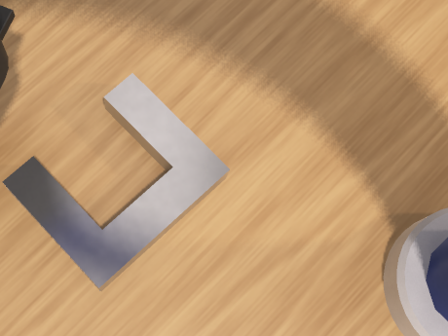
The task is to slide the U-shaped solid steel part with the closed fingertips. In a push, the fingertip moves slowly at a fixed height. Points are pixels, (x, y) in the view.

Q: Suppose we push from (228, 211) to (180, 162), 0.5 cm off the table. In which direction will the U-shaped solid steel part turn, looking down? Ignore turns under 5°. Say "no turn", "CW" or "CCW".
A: CCW
